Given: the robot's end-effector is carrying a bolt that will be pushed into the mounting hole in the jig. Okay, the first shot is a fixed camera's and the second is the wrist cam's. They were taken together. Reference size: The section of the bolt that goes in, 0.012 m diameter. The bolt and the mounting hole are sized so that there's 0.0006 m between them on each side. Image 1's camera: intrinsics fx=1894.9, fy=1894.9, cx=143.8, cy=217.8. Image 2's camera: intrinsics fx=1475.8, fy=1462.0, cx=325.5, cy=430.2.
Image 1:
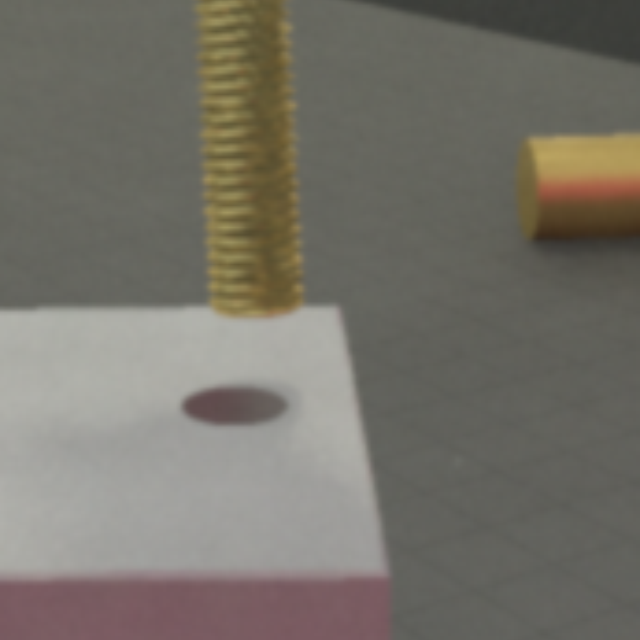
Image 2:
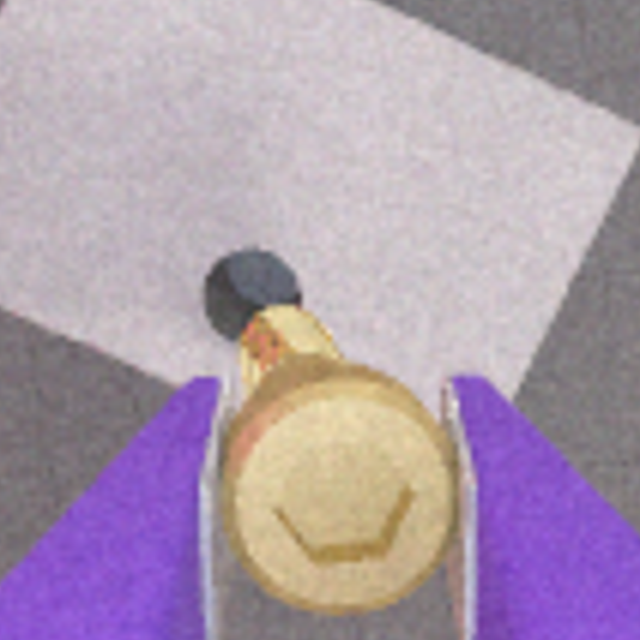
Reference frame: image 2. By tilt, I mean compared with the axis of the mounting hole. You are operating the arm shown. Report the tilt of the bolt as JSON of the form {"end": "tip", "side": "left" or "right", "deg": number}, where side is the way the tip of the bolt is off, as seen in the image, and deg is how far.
{"end": "tip", "side": "left", "deg": 5}

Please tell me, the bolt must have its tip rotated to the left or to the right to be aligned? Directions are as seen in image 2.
To the right.

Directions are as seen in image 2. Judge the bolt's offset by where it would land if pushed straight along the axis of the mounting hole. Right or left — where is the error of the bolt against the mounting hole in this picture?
Right

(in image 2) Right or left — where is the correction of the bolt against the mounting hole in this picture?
Left

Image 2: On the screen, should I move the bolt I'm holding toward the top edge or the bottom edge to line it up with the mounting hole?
top

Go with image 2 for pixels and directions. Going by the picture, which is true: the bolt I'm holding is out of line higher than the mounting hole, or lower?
lower
